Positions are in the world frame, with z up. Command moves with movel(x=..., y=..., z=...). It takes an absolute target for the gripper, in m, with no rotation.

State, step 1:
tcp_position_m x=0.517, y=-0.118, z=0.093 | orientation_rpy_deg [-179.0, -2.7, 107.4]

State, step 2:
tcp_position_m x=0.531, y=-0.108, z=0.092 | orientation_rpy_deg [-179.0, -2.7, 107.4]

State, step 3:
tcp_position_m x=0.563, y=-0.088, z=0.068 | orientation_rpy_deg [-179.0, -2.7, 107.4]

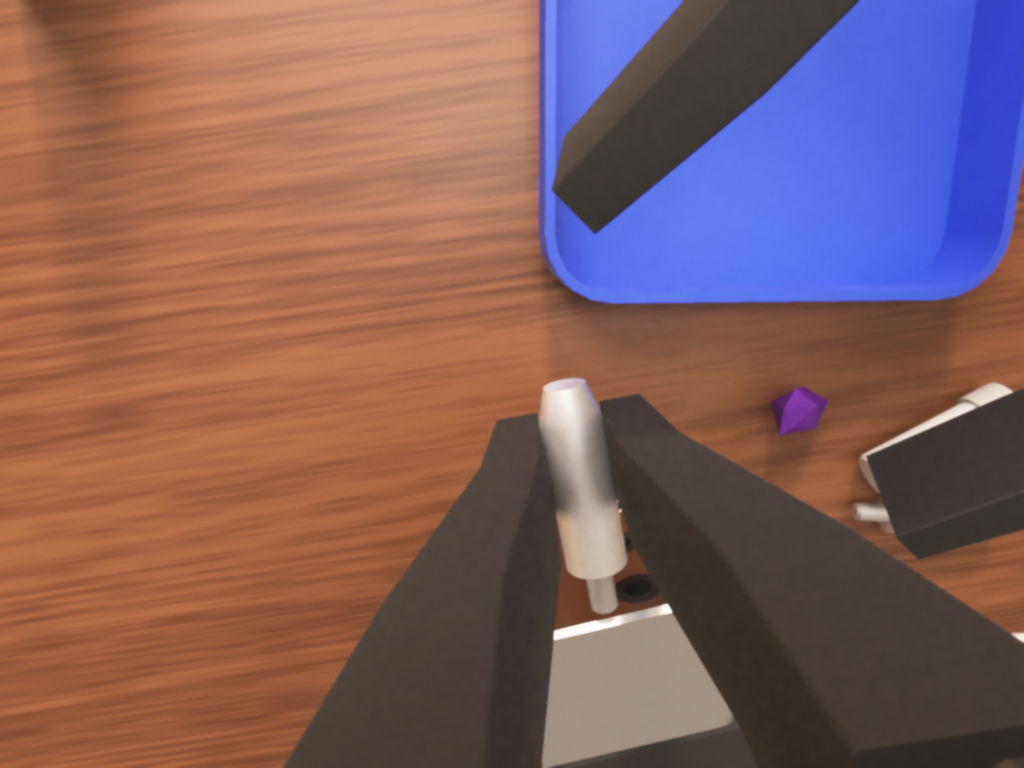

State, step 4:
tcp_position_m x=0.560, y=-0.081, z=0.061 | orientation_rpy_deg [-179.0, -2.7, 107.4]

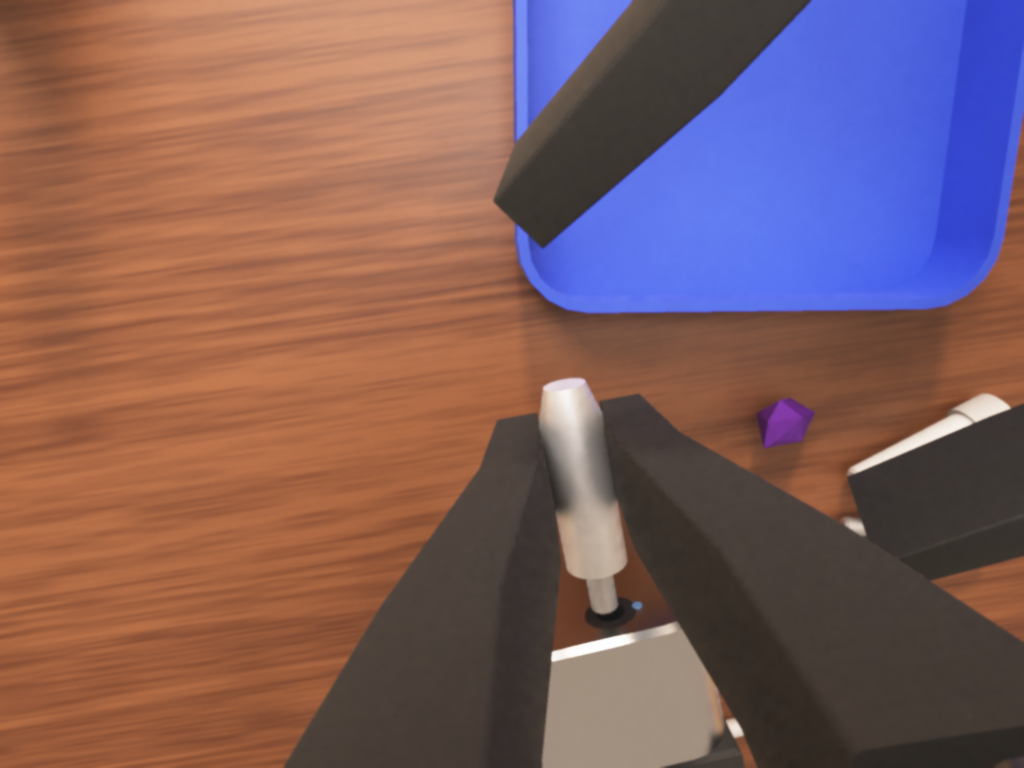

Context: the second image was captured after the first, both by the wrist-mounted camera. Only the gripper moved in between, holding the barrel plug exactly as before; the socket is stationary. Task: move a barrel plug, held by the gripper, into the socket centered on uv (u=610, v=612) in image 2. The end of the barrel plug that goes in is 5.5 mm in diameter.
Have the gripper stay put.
movel(x=0.560, y=-0.081, z=0.061)
